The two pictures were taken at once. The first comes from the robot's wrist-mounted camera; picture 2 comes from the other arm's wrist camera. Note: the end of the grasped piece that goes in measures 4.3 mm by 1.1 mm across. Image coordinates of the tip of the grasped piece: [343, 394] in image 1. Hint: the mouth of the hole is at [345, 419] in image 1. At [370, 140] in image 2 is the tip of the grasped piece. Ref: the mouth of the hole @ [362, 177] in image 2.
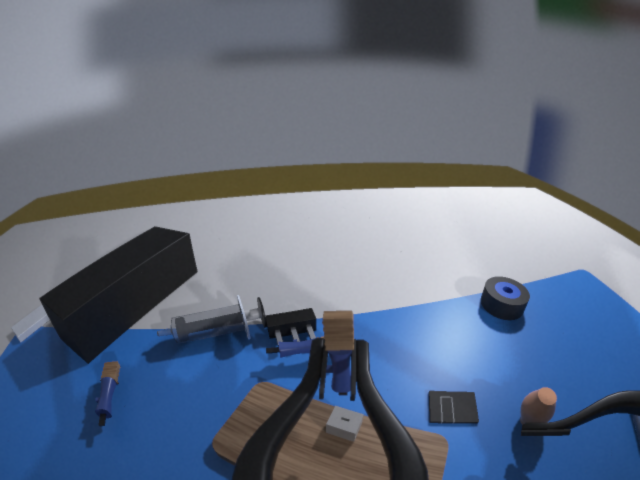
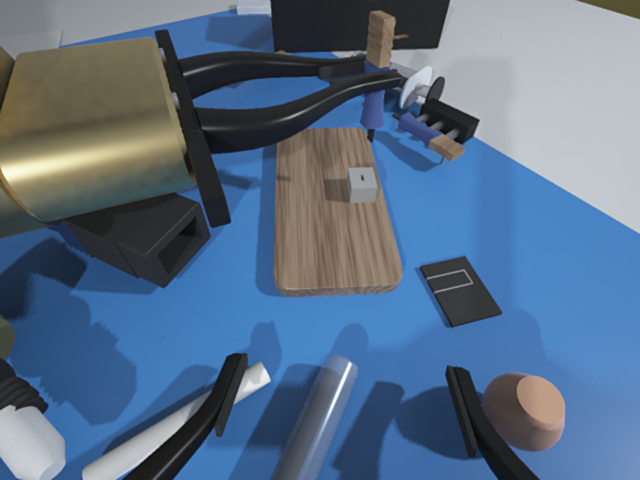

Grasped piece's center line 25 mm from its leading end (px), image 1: [341, 362]
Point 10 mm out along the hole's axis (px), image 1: [346, 410]
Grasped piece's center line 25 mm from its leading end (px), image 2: [375, 89]
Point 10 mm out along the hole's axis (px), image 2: [364, 162]
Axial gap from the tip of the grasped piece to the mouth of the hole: 20.5 mm
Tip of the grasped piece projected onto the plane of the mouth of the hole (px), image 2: [365, 173]
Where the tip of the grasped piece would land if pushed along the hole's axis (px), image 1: [341, 415]

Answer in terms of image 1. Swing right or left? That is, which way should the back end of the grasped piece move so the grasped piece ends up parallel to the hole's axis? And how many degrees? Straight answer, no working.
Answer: 5 degrees right

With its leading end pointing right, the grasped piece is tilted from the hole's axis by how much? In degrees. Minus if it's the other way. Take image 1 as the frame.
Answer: 5

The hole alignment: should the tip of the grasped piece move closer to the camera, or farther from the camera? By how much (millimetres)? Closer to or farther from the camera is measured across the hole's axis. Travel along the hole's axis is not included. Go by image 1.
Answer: 2.5 mm closer

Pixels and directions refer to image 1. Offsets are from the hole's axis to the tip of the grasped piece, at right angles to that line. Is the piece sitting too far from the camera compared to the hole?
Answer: Yes

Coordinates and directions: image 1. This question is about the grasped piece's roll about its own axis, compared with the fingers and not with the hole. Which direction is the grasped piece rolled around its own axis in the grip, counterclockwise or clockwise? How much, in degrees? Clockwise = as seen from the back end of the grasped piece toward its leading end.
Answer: Unclear from this view: probably between 4 degrees clockwise and 27 degrees counterclockwise. A closer look or another angle would help.

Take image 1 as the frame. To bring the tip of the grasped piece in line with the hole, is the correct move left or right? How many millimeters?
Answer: 2.3 mm right

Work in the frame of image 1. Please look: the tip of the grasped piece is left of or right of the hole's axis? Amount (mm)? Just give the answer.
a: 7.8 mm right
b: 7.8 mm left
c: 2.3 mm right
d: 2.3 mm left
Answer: d

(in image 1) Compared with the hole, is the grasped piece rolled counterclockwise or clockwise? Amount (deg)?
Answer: Can't tell exactly from this view: somewhere between 5 degrees counterclockwise and 36 degrees counterclockwise. A closer look or another angle would help.
